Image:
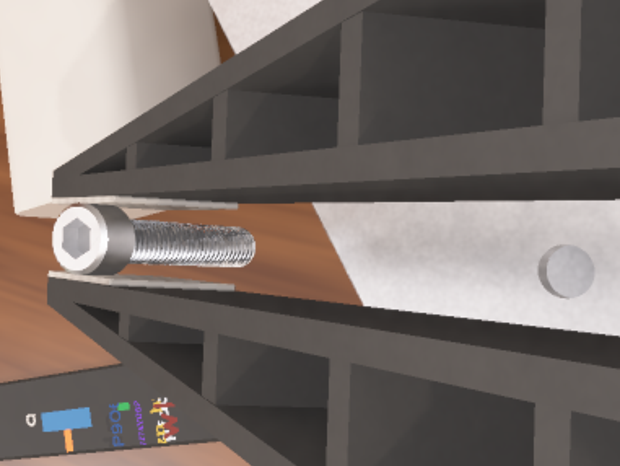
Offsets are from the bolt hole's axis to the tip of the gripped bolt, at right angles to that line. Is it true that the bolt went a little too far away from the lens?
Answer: Yes

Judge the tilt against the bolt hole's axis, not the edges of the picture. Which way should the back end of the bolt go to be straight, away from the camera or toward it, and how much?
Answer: Away from the camera, 3 degrees.

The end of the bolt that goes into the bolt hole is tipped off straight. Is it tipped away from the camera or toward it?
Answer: away

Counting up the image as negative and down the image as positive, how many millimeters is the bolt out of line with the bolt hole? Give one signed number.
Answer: -1.2 mm

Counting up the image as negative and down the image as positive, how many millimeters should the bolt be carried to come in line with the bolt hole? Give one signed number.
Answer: +1.2 mm
